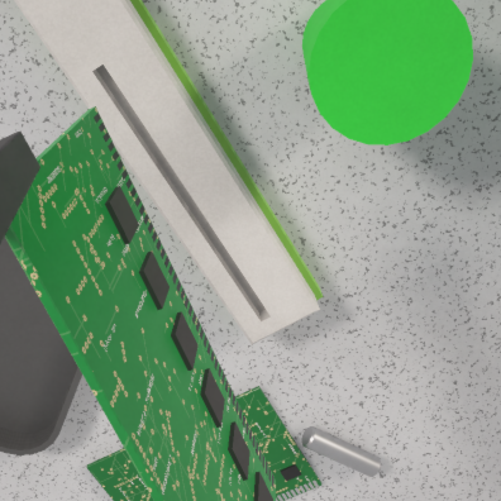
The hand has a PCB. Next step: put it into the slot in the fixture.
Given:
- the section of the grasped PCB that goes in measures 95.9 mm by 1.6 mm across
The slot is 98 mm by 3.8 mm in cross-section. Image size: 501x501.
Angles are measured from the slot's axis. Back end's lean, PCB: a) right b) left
b
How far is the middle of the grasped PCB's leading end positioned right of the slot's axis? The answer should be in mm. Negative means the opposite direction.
0
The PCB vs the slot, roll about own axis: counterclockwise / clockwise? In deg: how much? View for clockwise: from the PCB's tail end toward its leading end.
8 deg clockwise
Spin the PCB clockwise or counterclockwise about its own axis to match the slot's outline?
counterclockwise
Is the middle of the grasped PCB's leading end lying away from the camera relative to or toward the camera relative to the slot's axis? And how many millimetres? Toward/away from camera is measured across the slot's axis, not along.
2 mm toward
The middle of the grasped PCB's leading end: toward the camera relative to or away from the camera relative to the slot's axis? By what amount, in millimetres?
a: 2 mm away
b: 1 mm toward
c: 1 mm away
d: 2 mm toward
d
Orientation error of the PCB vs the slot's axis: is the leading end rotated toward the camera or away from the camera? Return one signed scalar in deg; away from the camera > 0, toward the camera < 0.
0
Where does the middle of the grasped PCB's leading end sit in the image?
(192, 314)
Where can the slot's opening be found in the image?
(188, 203)
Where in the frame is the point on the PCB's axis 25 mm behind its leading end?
(174, 384)
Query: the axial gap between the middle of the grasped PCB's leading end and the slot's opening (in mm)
73
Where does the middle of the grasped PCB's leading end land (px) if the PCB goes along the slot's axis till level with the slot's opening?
(188, 195)
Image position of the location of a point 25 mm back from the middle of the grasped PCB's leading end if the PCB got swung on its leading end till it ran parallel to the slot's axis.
(194, 384)
